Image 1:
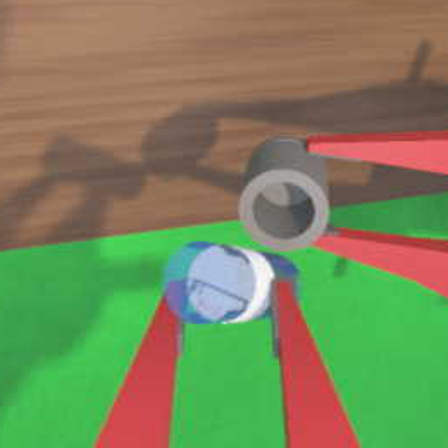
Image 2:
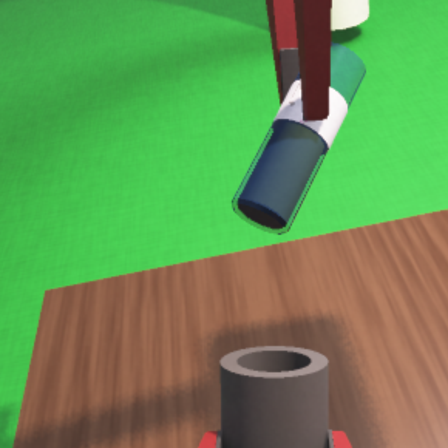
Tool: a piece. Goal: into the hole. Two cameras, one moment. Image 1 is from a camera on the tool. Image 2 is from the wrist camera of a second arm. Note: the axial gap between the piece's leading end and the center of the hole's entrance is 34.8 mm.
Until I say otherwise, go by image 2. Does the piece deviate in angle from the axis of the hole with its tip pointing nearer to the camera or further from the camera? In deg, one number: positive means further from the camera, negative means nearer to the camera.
-24
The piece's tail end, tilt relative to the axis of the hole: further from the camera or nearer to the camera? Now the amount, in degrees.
24 deg further
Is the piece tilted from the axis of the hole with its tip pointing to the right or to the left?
Left
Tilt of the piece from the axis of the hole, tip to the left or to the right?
Left
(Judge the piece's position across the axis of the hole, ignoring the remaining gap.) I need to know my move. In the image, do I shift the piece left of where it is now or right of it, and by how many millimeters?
Right of it, 3 mm
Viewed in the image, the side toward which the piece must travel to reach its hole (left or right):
Right
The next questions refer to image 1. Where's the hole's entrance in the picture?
[283, 211]
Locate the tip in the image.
[273, 285]
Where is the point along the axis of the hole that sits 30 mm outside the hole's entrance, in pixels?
[279, 264]
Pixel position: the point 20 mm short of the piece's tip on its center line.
[247, 284]
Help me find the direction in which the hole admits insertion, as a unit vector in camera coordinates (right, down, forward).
[0.11, -0.25, 0.96]
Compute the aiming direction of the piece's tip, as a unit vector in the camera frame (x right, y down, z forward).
[0.35, 0.29, 0.89]
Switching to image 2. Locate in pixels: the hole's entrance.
[274, 360]
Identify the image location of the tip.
[258, 219]
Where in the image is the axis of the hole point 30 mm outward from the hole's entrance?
[273, 239]
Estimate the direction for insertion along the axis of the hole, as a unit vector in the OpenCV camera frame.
[0.01, 1.00, 0.10]
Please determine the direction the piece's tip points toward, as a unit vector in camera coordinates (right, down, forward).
[-0.43, 0.86, -0.29]
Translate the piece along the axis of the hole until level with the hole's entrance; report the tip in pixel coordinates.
[259, 360]
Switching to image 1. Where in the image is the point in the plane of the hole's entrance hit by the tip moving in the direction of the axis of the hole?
[278, 220]
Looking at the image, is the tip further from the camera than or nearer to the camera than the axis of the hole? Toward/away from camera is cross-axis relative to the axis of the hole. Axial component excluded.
Further
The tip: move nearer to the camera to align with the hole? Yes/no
Yes
